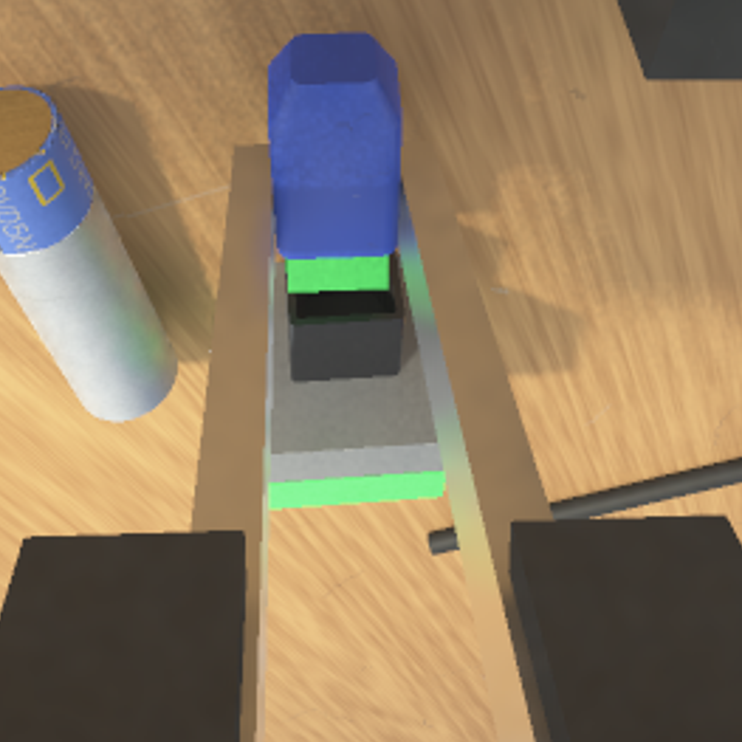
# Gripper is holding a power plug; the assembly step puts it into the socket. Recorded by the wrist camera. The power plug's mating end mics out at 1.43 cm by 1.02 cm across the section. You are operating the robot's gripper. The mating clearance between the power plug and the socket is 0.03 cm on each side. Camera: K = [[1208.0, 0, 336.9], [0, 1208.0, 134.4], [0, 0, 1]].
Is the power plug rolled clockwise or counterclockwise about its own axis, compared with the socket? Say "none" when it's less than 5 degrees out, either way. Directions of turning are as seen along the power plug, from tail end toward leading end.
none

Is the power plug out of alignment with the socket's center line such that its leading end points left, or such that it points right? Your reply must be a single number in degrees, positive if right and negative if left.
1

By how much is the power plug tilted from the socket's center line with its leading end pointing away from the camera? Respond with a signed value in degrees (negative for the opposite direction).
-1

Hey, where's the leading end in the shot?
(336, 263)

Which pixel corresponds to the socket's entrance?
(343, 286)

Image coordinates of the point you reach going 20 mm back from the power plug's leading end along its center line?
(335, 172)

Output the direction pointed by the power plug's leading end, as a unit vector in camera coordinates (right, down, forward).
[0.01, 0.70, 0.72]

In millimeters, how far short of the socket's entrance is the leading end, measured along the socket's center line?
7.5 mm

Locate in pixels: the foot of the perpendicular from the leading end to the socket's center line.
(344, 256)

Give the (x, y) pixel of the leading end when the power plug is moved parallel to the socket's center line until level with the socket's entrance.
(336, 293)

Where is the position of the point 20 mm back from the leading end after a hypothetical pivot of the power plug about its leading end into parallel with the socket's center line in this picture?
(338, 175)
